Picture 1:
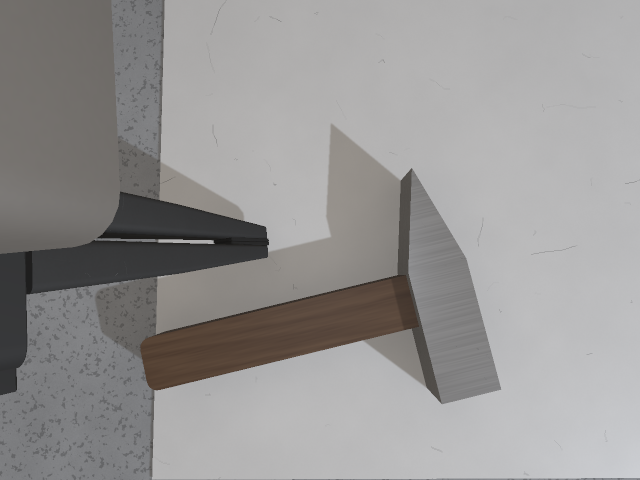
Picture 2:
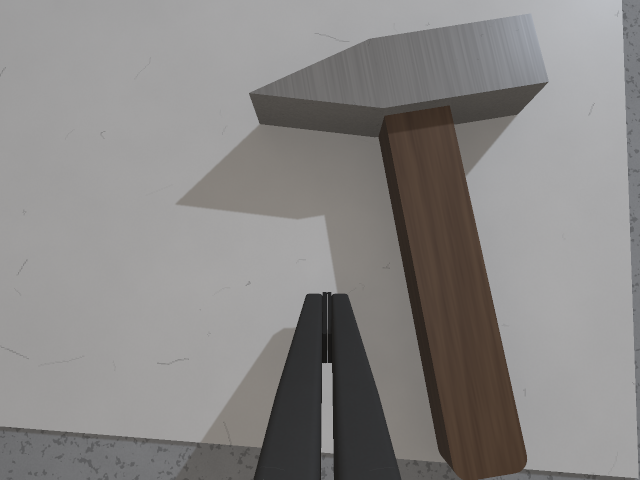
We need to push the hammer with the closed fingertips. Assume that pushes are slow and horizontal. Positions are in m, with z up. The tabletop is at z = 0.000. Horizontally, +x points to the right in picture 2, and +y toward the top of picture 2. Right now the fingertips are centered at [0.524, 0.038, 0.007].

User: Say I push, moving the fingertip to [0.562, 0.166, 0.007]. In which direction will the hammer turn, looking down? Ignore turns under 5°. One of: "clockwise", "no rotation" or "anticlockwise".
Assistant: clockwise
